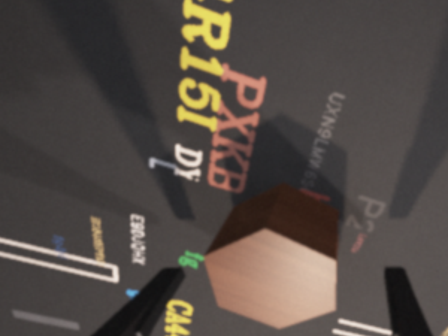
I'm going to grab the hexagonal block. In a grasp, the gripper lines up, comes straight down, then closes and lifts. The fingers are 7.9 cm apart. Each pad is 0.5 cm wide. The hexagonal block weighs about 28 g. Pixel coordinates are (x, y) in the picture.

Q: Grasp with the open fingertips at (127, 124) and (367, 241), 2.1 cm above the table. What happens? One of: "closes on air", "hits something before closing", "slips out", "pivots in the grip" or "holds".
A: closes on air
